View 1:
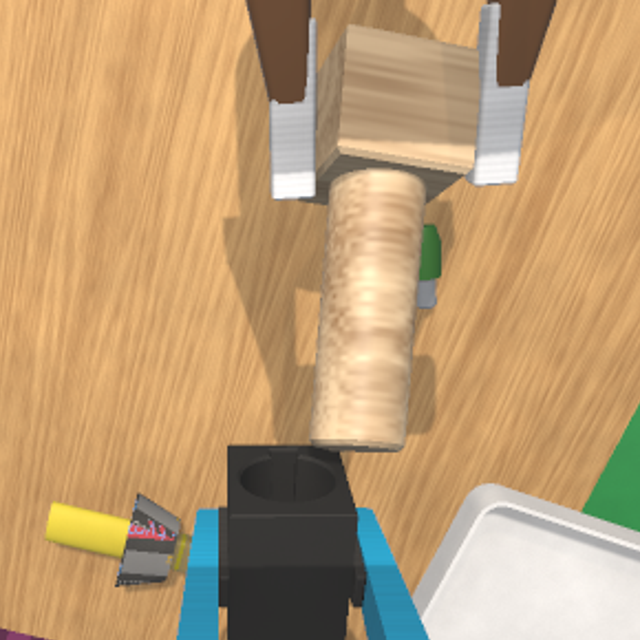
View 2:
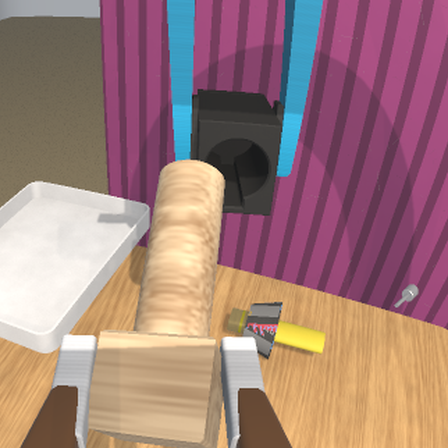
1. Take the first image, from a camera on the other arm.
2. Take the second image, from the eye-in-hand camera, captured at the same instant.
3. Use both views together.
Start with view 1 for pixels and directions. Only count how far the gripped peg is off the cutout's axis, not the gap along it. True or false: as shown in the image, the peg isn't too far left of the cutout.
True
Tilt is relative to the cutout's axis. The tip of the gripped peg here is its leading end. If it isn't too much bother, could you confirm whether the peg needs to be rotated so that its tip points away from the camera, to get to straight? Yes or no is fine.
Yes
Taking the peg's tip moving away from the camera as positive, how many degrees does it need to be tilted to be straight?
31°
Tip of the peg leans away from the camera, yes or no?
No
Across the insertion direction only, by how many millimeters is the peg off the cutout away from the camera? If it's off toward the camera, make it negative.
+3.0 mm
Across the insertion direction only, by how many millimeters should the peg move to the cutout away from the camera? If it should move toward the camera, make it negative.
-3.0 mm
